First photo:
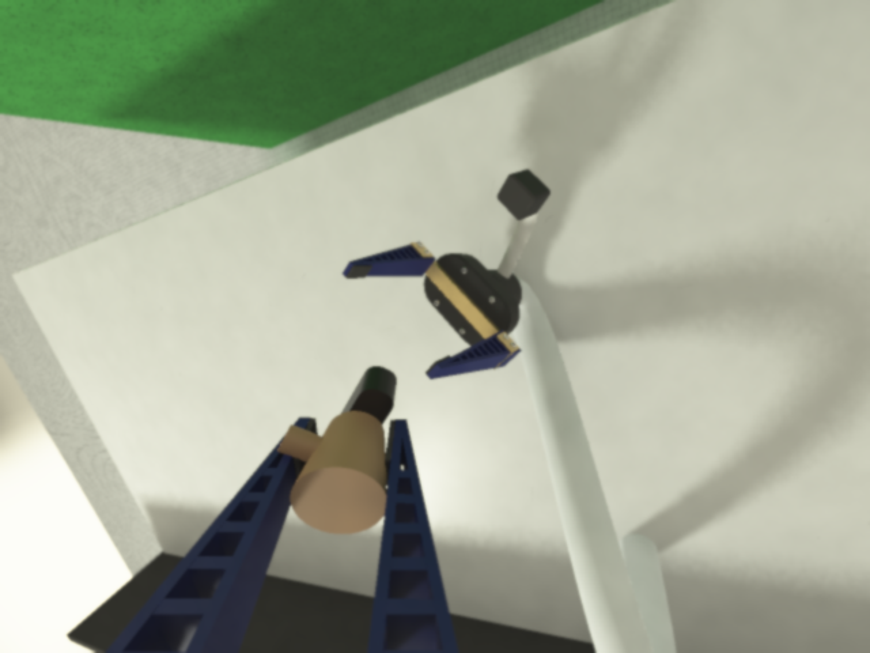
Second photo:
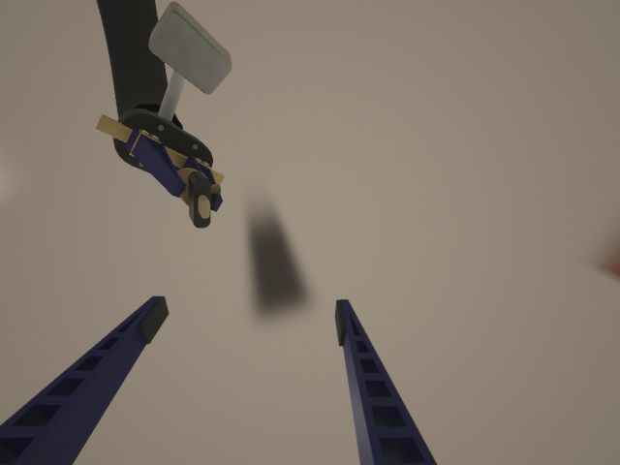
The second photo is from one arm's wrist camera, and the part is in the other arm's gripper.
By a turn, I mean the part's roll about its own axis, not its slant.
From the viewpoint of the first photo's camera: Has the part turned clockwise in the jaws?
yes
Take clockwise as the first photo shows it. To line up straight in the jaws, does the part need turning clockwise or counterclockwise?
counterclockwise
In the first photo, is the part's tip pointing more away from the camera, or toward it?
away
